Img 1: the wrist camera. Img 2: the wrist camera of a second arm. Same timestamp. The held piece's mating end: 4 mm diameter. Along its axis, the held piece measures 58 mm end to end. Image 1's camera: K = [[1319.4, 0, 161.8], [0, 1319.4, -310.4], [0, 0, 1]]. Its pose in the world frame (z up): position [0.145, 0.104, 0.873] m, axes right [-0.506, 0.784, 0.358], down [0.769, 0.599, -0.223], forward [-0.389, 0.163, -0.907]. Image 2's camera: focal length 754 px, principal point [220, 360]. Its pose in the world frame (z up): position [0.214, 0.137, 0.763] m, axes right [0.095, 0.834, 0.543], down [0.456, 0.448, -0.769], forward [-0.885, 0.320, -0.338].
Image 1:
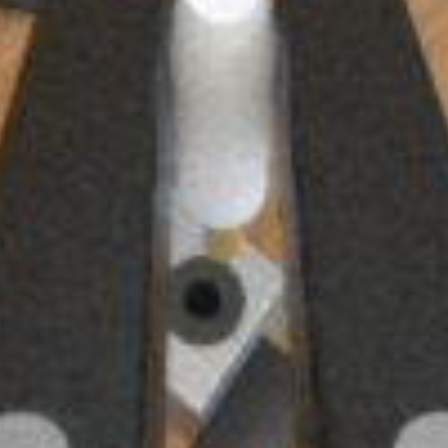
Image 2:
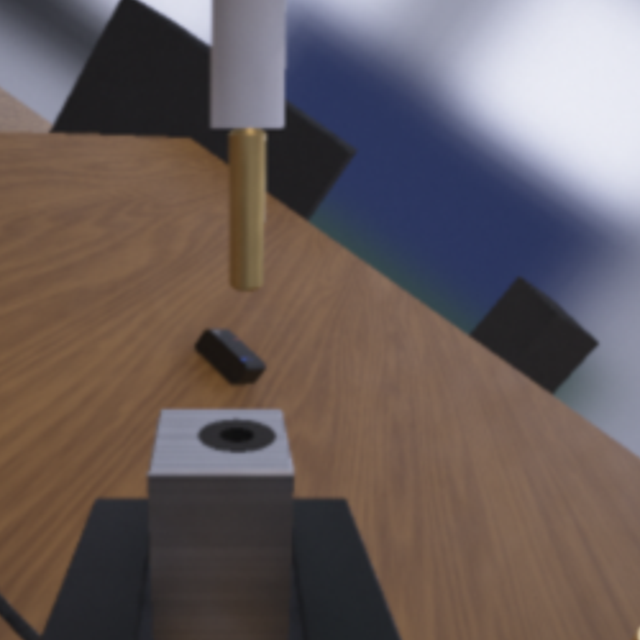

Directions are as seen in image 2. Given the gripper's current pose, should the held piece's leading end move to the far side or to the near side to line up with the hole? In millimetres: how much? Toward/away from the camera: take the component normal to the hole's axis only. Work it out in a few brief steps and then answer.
Image 2: tip at [246, 289], hole at [236, 435]
Image 1: tip at [221, 242], hole at [202, 300]
Let g be the gap along the axis, d the offset away from image 2's camera, and s the offset to the right in image 2
s ≈ 0.9 mm
In image 2 it looks 17.0 mm out along the axis: 0.91 g + 0.42 d = 17.0
In image 1 it looks 2.4 mm across the axis (right is positive): 0.67 d + 0.74 s = 2.4
Solving: g = 17.5 mm, d = 2.6 mm
Answer: 2.6 mm to the near side

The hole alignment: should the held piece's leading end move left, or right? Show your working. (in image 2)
Tip at [246, 289], hole at [236, 435]
Gap along the axis ≈ 17.6 mm
Pushed straight in, it lands at [244, 426]
Its miss has a component of 7.6 px right
Scale that way ≈ 8.14 px/mm
Offset = 7.6 / 8.14 = 0.9 mm
Answer: Left
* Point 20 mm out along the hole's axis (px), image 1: [198, 251]
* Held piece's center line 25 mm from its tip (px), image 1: [222, 156]
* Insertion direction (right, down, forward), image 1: [0.04, 0.61, 0.79]
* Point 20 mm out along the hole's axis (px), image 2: [238, 273]
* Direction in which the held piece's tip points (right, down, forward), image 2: [0.00, 0.95, 0.31]
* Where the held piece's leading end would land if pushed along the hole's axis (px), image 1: [223, 286]

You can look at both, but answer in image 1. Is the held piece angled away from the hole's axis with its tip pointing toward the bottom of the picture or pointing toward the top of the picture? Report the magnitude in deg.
1° down
